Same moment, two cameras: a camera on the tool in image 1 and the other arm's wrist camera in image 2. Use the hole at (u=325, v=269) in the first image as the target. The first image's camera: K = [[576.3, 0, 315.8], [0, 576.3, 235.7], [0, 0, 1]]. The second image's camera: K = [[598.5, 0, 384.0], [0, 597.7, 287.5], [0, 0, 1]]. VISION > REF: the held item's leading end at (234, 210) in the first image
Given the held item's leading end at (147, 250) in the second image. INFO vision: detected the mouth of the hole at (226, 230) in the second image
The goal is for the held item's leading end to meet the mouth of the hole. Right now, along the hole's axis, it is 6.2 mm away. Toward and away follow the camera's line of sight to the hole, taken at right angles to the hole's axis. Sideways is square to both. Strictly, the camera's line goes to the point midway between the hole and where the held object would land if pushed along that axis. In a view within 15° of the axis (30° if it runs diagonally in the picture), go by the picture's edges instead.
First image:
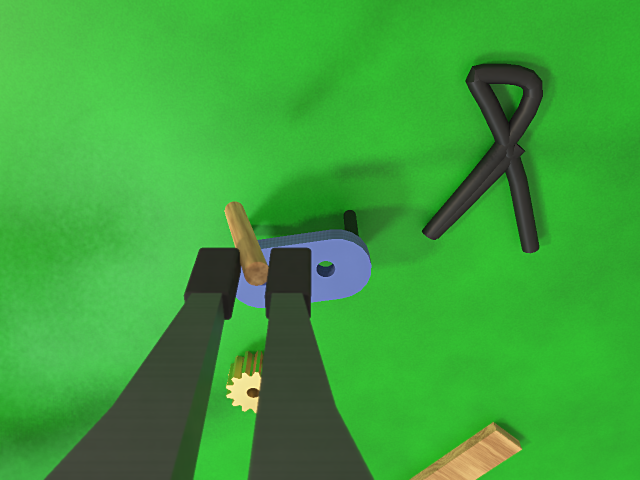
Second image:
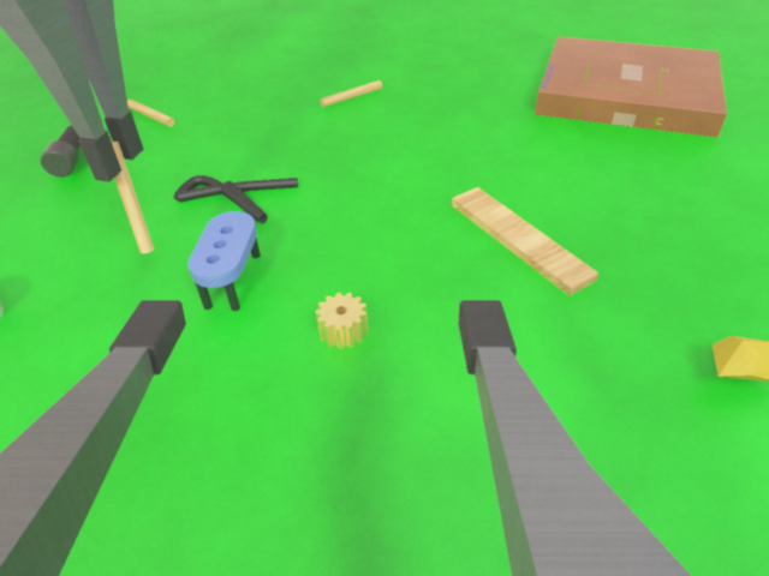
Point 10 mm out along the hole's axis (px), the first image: (326, 284)
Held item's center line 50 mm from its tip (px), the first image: (255, 268)
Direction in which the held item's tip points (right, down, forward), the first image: [-0.23, -0.33, 0.91]
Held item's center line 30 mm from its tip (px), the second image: (127, 192)
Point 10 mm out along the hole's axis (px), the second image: (222, 214)
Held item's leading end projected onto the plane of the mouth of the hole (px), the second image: (151, 259)
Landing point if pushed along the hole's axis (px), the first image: (236, 202)

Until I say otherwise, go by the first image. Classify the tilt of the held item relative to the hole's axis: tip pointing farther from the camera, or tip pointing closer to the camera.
Farther

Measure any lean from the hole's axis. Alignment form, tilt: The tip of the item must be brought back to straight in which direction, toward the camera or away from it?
The tip must be brought back 11° toward the camera.

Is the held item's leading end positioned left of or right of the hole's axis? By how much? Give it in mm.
Left, 33 mm

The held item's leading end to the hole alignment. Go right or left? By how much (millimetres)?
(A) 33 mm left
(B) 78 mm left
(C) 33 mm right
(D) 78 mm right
C

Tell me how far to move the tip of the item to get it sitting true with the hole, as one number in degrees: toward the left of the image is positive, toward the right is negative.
-12°

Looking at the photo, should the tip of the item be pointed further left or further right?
It should be pointed further right.

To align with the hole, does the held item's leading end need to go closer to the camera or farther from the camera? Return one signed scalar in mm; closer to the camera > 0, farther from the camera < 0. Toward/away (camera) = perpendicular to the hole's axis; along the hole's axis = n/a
-23

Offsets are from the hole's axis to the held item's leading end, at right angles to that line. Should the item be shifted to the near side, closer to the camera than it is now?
No
